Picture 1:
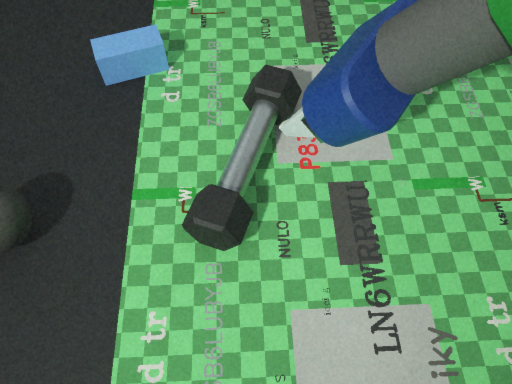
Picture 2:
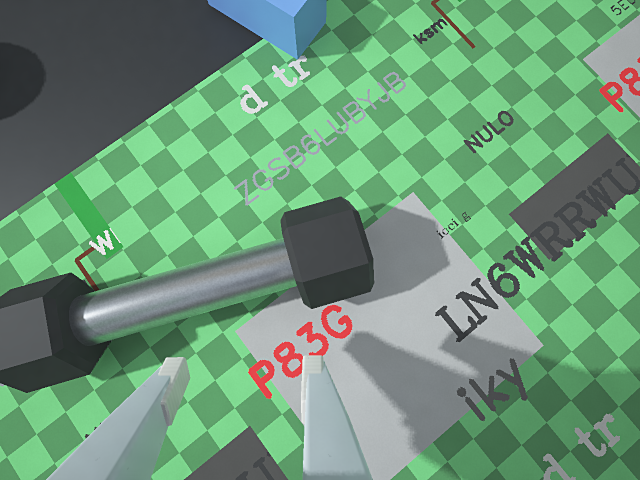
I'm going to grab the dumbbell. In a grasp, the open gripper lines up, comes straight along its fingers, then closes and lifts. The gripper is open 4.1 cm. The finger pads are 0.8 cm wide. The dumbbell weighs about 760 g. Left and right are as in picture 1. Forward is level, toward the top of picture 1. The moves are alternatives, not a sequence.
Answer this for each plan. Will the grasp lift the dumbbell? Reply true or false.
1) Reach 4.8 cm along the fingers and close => false
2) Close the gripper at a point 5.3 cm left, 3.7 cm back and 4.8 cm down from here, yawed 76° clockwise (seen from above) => true
